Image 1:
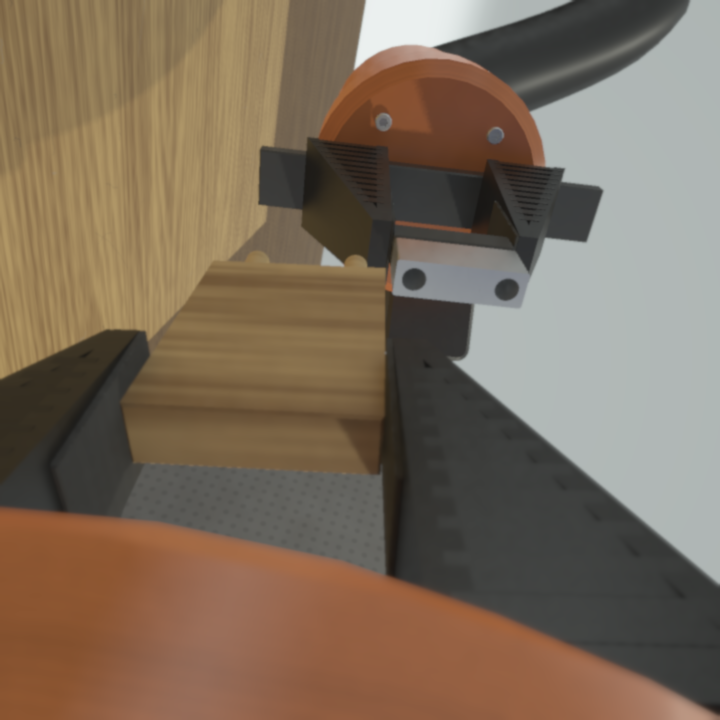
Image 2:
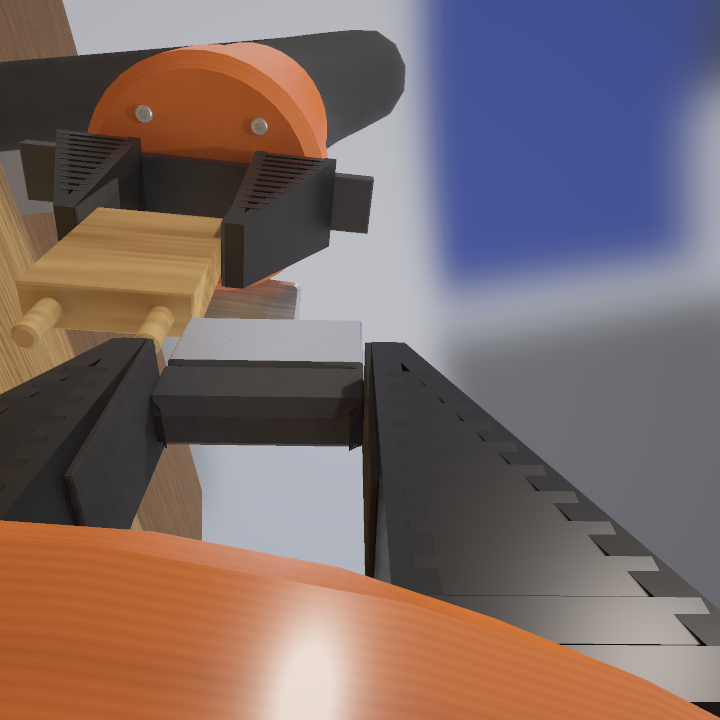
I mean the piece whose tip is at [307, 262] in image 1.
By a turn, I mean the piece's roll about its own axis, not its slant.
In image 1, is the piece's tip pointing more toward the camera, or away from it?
Away

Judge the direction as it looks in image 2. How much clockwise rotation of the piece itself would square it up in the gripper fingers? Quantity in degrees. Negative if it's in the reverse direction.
0
